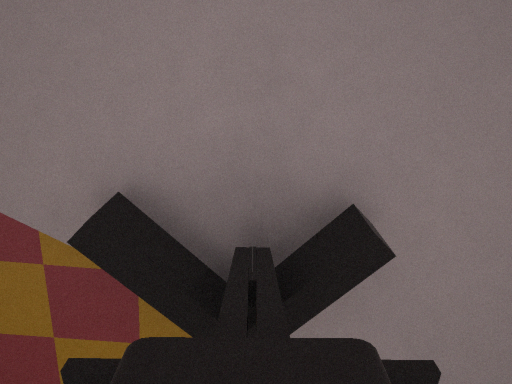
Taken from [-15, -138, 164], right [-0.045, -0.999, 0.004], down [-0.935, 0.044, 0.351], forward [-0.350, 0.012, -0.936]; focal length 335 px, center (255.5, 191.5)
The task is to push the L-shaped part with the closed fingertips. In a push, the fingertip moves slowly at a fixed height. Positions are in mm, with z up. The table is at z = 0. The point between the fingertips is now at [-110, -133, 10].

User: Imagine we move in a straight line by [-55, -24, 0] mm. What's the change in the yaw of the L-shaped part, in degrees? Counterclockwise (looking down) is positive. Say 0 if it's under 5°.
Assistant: -26
